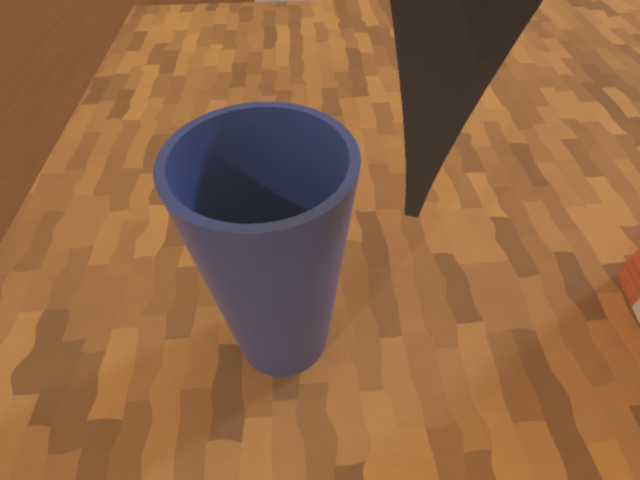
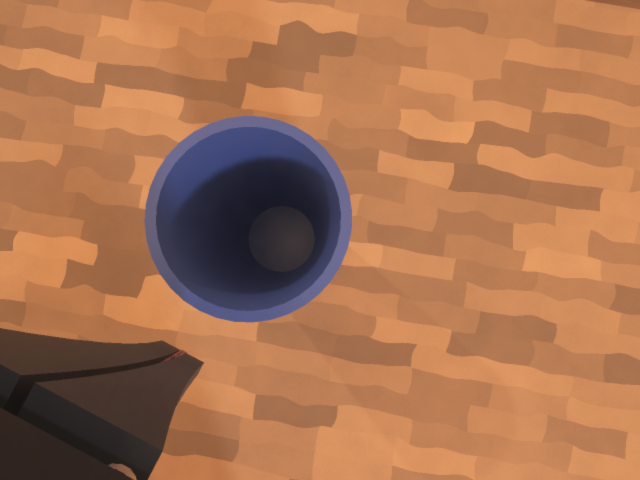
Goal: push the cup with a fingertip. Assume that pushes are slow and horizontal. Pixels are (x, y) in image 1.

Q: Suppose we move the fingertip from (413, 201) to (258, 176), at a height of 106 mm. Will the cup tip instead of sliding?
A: Yes
